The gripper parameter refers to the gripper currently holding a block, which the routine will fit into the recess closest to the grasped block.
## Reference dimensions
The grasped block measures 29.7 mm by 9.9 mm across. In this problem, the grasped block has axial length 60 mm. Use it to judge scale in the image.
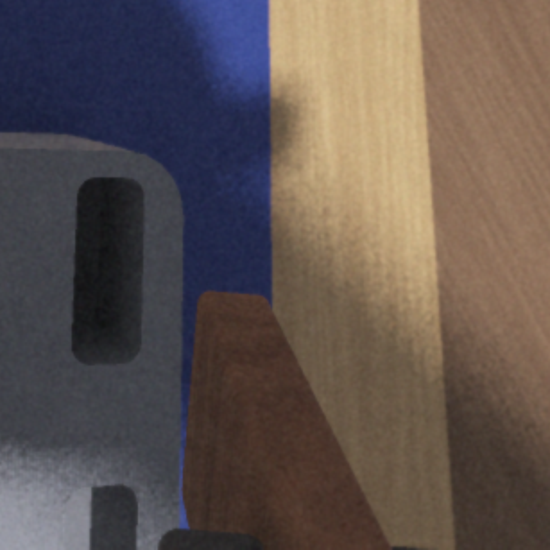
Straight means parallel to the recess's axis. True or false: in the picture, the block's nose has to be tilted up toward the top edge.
False
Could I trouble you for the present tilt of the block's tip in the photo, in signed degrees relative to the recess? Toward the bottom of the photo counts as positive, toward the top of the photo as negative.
-13°
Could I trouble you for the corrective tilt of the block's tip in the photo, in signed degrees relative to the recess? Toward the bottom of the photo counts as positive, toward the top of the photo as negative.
+13°
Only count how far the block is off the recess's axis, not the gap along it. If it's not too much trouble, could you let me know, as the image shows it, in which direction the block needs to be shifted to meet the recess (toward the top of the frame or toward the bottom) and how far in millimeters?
Toward the top of the frame, 6.2 mm
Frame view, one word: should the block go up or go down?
up
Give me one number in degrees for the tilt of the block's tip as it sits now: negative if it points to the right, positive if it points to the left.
-15°
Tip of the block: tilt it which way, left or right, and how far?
15° to the left
